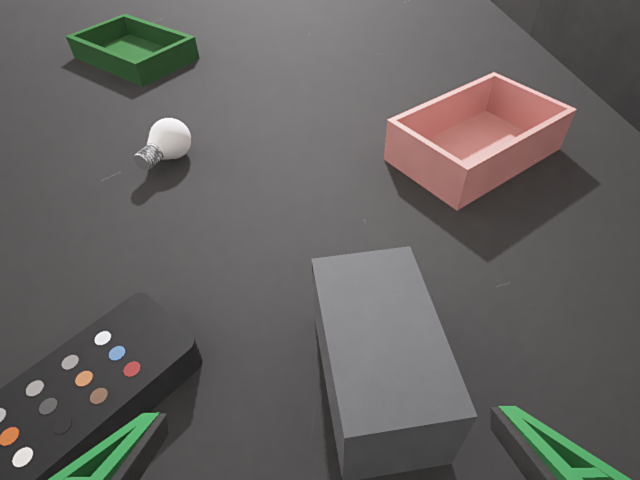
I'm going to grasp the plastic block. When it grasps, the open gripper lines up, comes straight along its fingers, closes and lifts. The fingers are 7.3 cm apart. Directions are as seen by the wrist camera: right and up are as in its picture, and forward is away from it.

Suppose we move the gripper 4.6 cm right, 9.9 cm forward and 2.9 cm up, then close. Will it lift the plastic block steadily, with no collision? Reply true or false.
false

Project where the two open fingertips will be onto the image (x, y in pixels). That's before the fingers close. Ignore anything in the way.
(345, 268) and (509, 264)

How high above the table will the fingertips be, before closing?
4.4 cm
